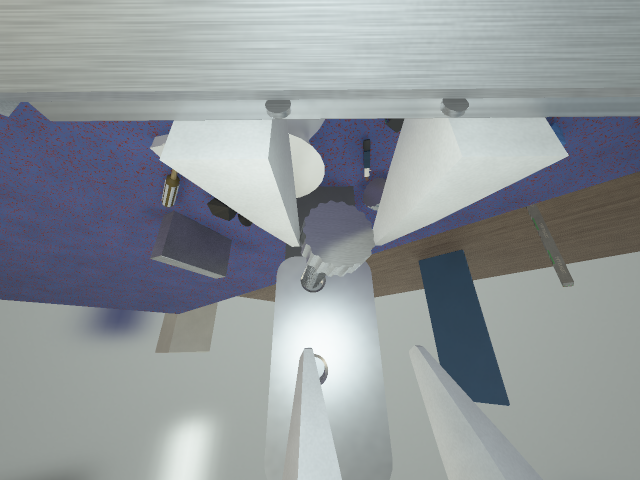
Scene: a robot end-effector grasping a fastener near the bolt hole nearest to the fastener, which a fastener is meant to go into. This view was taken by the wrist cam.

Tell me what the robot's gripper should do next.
Swing the fastener's back end 12 deg to the left, pivoting on its tip. Shift the fastener 2.2 mm to the right. Then guide it straight in.
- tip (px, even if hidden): [310, 279]
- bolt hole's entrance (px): [313, 280]
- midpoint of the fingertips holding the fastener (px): [336, 240]
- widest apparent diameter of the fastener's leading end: 18 px
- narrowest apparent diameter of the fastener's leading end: 17 px
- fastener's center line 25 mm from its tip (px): [316, 269]
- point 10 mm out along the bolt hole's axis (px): [312, 276]
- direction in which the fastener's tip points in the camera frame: [-0.21, 0.43, 0.88]

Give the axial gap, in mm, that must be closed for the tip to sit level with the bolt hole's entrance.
Hard to tell from this far: about 0 to 19 mm. A closer look would help.
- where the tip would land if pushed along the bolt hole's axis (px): [310, 280]
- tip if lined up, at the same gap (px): [313, 279]
